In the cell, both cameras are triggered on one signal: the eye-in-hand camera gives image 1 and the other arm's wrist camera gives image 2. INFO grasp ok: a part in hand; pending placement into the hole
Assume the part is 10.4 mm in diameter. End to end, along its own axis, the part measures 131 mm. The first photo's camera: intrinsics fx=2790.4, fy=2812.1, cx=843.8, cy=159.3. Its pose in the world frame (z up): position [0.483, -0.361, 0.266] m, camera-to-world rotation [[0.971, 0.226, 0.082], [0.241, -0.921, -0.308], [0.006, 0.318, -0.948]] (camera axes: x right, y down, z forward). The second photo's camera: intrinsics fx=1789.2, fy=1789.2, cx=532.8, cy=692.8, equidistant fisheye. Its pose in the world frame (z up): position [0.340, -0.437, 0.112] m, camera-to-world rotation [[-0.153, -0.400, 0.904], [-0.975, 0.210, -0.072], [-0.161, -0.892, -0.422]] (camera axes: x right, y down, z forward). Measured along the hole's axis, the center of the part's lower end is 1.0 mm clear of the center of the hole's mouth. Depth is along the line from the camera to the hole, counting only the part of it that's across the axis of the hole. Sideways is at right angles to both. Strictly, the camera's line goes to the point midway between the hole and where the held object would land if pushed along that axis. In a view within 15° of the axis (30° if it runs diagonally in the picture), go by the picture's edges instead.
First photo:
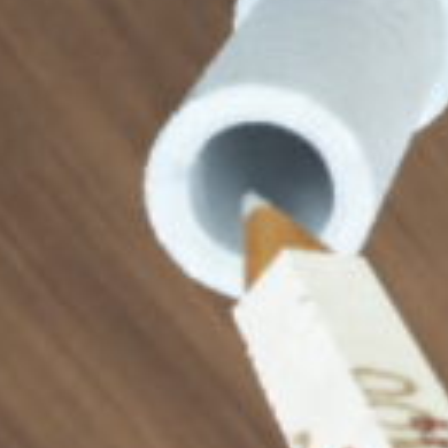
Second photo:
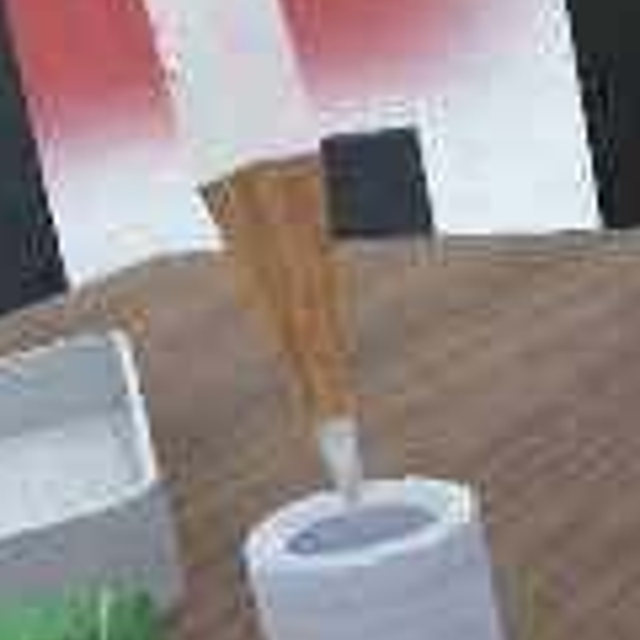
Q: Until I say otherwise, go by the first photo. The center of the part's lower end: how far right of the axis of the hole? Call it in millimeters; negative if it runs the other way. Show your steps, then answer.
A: Leading end at [250, 199], hole at [258, 196]
Gap along the axis ≈ 1.0 mm
Pushed straight in, it lands at [252, 195]
Its miss has a component of 5.3 px left
Scale that way ≈ 13.86 px/mm
Offset = 5.3 / 13.86 = 0.4 mm
Answer: -0.4
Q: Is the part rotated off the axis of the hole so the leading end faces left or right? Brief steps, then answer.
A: Leading end at [250, 199]
30 mm back along its center line: [328, 349]
If it were straight, that would be at [156, 359]
The difference has a component of 143.4 px right
At about 16.02 px/mm, that's 143.4 / 16.02 = 9.0 mm
Its tail end leans asin(9.0 / 30) = 17° that way, so its leading end points left
Answer: left
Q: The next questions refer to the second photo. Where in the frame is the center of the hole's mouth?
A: [359, 518]
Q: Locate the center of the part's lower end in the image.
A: [357, 507]
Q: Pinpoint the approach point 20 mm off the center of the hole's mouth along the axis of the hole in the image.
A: [301, 241]
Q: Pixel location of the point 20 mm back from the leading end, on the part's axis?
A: [278, 235]
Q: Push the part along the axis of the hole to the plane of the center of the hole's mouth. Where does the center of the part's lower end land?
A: [359, 520]
